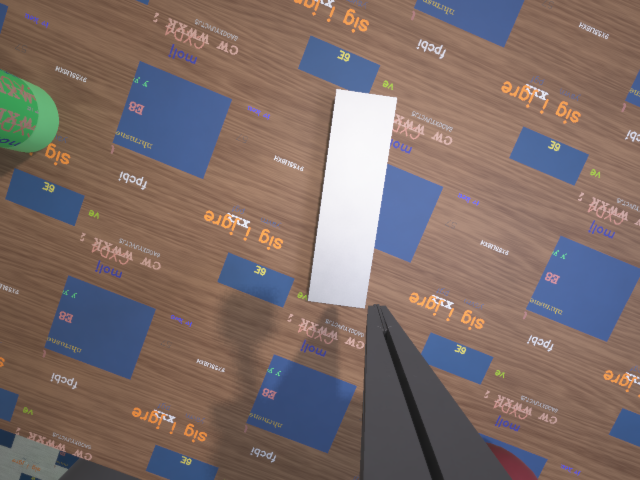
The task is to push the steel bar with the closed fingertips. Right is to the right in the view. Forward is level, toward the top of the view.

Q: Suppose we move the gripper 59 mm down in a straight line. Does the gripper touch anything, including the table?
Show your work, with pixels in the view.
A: Path of the gripper's tip: (374, 315) to (357, 284)
Height above the table: 83 mm to 24 mm
Nothing is in the way.
Answer: No
